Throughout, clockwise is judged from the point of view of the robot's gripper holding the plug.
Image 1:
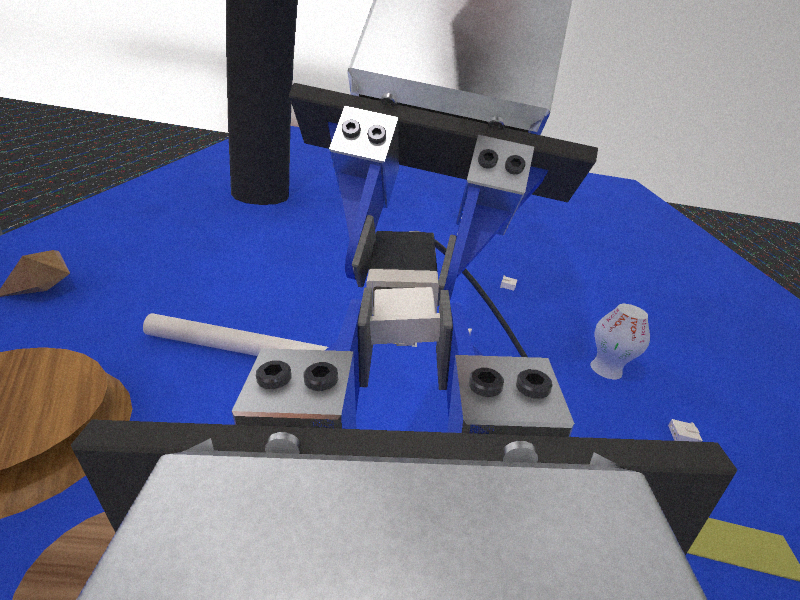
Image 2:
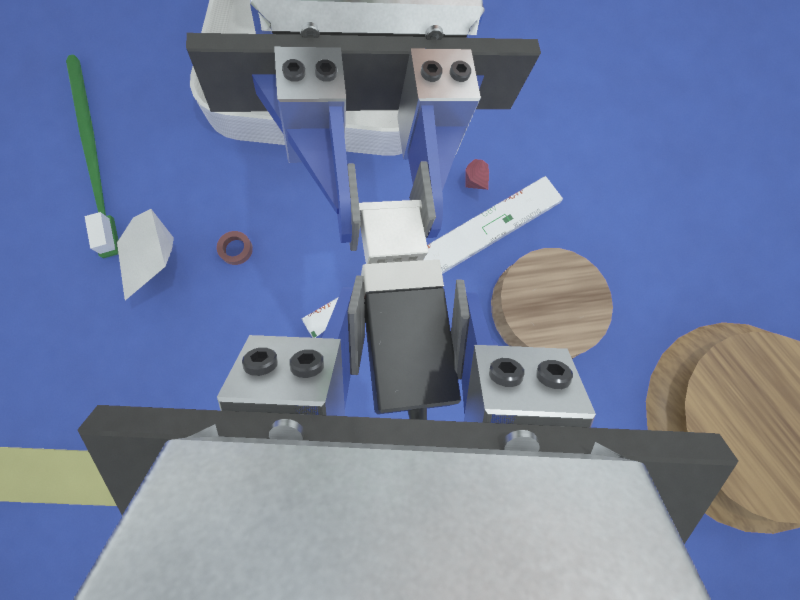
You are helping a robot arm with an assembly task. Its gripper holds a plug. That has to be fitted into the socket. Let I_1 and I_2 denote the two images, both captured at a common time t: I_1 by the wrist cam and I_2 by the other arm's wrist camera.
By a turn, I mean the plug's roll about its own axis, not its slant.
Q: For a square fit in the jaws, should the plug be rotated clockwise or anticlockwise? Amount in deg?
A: Clockwise, 3.6°
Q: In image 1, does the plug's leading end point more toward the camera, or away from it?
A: Away
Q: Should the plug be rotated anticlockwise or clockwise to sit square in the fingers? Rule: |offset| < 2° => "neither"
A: Clockwise
